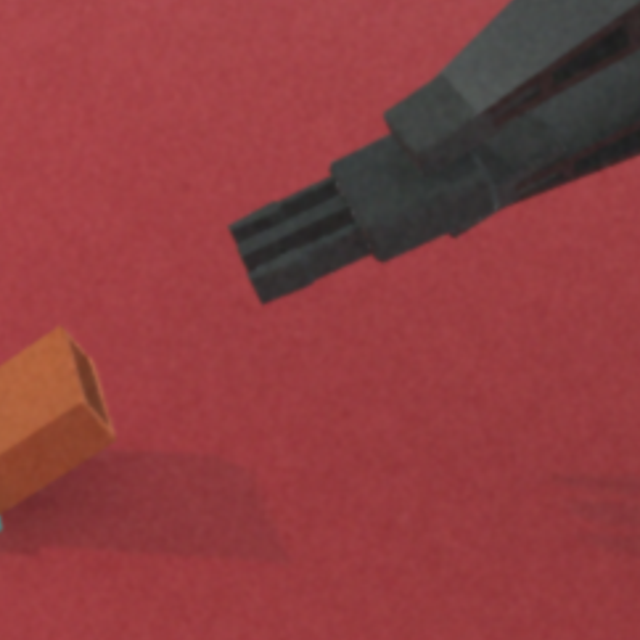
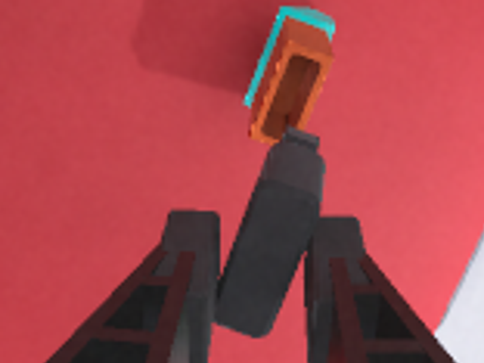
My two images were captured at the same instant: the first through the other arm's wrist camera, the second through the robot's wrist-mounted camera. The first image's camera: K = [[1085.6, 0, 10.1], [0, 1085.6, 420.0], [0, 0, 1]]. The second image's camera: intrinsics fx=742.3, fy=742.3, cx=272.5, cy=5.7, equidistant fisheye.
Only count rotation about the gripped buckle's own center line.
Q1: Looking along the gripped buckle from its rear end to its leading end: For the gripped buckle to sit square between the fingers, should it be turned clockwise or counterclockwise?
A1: counterclockwise
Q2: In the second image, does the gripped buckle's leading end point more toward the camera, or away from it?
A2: away
